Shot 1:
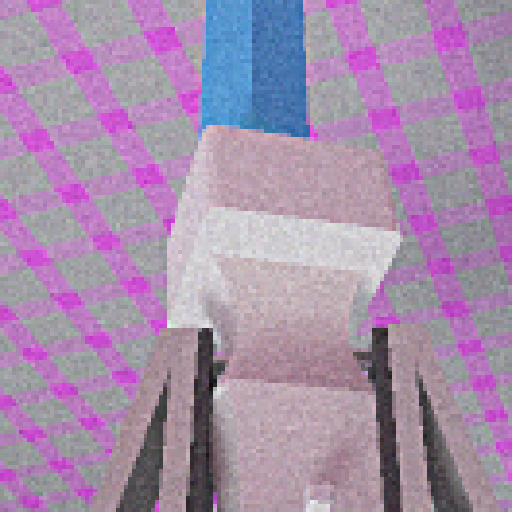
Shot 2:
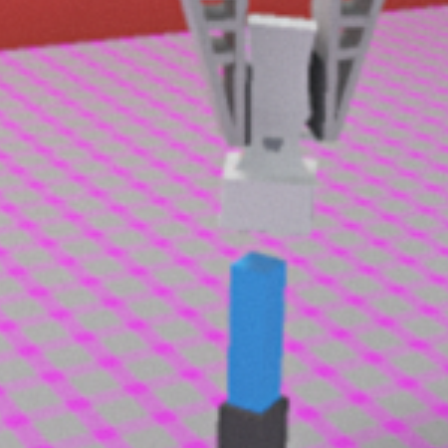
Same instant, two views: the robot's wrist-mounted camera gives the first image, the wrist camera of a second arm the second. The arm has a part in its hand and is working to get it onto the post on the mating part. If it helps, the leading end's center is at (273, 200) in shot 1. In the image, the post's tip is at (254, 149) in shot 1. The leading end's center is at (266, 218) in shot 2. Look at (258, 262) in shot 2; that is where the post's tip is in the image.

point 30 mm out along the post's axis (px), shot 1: (253, 417)
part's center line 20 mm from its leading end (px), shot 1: (289, 379)
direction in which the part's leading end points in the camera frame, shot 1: [-0.09, -0.61, 0.79]
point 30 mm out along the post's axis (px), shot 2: (263, 118)
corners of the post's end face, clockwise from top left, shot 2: (229, 264), (251, 250), (287, 260), (265, 274)
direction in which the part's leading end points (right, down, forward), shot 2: [-0.11, 0.93, 0.35]
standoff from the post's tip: 9 mm
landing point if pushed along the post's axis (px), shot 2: (265, 257)
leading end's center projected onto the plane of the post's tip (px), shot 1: (272, 135)
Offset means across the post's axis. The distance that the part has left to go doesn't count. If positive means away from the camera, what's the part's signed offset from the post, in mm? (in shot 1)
-2 mm
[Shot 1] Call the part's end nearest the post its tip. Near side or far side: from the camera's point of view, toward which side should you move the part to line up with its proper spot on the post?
Far side
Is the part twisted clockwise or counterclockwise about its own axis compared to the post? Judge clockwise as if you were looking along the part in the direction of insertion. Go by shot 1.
counterclockwise
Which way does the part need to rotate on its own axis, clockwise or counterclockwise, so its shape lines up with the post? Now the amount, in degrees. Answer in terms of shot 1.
clockwise, 28.6°
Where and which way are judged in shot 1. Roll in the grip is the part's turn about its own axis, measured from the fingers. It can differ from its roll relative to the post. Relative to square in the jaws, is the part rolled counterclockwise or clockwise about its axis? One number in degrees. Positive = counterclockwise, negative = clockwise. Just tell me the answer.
-16.1
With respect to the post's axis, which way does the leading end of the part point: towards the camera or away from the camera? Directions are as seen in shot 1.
away
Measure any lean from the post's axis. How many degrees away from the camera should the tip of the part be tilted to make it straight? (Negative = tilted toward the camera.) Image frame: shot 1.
-2.9°
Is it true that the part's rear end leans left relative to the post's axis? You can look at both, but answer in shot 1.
no
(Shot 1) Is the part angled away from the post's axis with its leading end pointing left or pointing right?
left
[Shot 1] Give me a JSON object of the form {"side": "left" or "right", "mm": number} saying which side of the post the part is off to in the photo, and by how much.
{"side": "right", "mm": 2}
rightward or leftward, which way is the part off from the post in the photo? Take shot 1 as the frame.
rightward
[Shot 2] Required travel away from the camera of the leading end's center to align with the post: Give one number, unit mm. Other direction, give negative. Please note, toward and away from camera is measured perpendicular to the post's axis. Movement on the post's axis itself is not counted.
-2
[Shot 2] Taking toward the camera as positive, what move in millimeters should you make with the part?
2 mm
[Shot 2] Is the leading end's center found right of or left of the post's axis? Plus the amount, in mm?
right, 1 mm
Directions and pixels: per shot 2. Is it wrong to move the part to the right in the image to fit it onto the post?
Yes
